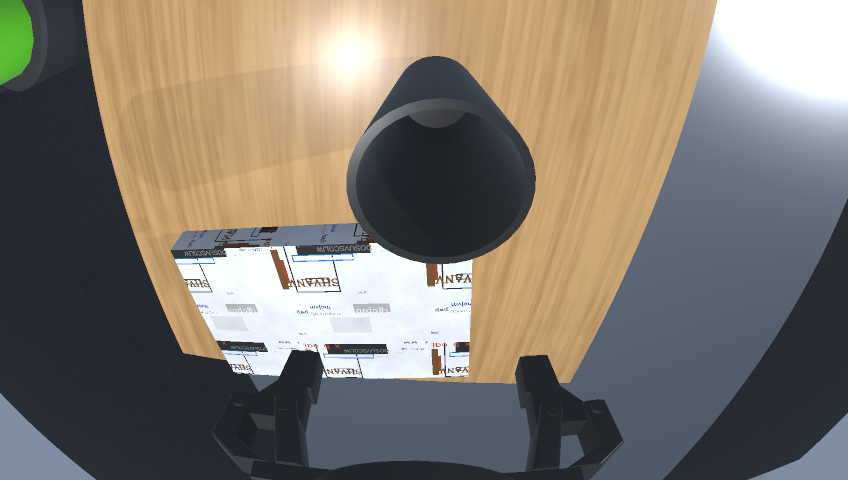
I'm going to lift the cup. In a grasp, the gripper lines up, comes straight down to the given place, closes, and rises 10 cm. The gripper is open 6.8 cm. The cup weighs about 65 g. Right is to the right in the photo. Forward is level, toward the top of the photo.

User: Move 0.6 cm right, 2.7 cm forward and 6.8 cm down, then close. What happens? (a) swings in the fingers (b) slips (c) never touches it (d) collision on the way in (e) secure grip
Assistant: e
